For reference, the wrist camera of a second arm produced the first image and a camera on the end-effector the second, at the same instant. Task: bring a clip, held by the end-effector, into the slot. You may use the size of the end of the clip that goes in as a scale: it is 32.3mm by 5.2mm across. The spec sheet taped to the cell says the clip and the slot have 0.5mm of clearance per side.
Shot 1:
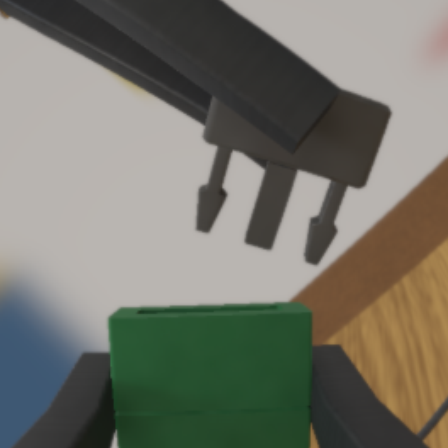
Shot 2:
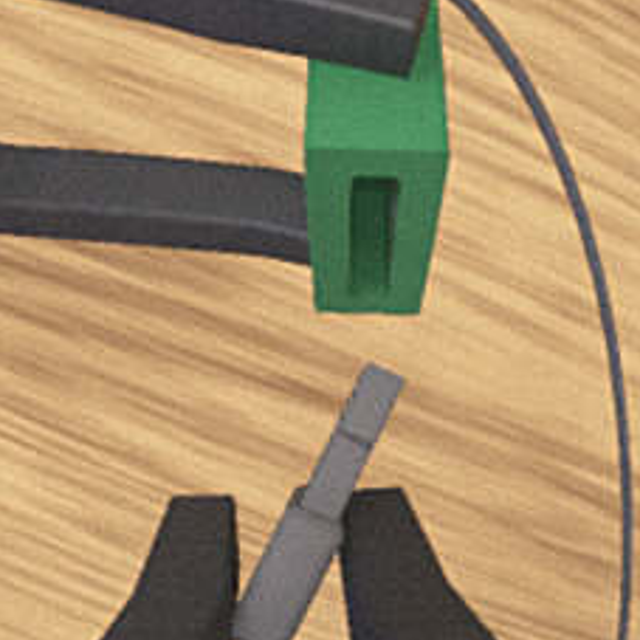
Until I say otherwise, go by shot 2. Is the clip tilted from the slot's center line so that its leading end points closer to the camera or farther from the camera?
Closer
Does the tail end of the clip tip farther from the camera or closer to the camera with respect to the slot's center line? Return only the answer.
Farther
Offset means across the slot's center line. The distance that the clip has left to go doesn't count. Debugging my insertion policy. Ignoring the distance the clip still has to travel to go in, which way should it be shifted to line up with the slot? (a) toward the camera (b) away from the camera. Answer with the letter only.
a
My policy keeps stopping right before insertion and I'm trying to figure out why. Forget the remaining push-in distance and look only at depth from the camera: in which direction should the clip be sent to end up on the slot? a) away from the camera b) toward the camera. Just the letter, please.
b
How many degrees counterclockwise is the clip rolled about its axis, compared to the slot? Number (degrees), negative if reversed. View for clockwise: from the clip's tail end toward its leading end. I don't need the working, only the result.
-5
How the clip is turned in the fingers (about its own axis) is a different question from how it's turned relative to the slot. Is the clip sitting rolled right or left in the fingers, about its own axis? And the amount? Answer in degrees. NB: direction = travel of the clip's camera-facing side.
Left, 3 degrees
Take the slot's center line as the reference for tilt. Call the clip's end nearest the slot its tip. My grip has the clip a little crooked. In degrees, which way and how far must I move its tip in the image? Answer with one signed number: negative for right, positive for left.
24°
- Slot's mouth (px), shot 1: (209, 309)
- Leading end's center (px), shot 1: (257, 243)
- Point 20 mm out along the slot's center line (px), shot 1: (207, 221)
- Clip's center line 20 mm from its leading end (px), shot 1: (283, 162)
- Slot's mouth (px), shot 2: (371, 245)
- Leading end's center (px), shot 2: (380, 376)
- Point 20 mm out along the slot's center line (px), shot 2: (369, 382)
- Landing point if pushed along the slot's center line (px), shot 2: (381, 284)
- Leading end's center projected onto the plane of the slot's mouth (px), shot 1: (259, 307)
